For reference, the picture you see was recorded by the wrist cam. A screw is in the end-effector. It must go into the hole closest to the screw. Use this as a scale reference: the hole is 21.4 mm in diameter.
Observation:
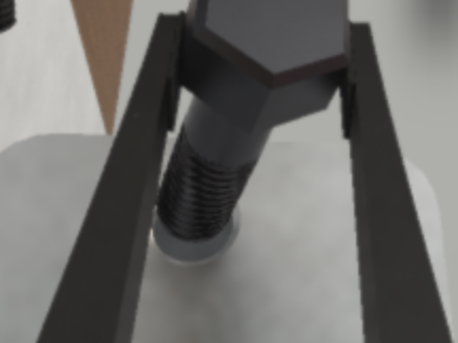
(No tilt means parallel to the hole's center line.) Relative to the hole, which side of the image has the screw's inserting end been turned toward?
Left
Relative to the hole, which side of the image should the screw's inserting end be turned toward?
Right
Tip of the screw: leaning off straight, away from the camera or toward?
Away
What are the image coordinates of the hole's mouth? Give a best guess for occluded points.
[192, 219]
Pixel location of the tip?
[192, 207]
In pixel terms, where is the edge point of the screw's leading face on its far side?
[191, 175]
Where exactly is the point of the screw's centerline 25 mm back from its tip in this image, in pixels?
[213, 158]
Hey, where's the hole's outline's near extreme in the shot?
[193, 258]
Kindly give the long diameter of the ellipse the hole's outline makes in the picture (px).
83
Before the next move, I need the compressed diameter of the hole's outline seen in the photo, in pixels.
75
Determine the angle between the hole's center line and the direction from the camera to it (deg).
29
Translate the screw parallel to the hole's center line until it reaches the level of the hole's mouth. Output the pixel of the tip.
[192, 218]
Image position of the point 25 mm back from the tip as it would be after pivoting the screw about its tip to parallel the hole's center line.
[190, 154]
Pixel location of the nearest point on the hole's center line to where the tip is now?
[191, 208]
